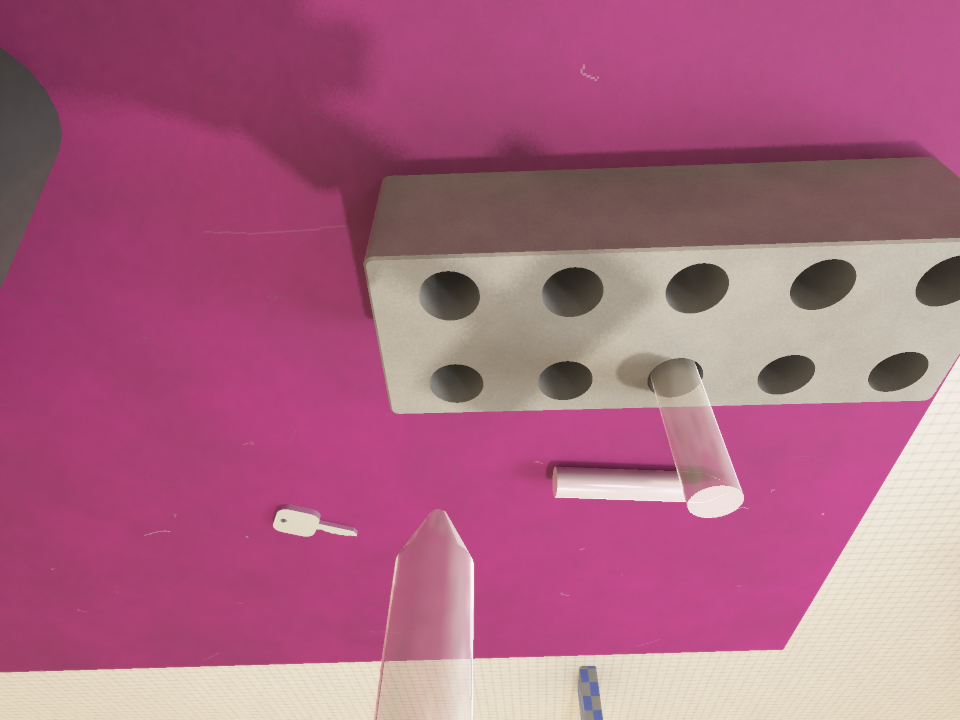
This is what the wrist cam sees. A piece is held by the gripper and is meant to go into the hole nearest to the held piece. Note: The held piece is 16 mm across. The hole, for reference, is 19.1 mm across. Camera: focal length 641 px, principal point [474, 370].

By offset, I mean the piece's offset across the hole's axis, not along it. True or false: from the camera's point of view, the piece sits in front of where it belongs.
False

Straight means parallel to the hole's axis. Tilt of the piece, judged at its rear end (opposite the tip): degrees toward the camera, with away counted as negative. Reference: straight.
12°

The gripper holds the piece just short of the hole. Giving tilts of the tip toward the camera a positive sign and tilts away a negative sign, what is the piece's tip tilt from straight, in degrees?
-12°

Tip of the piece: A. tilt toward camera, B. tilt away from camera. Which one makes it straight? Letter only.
A
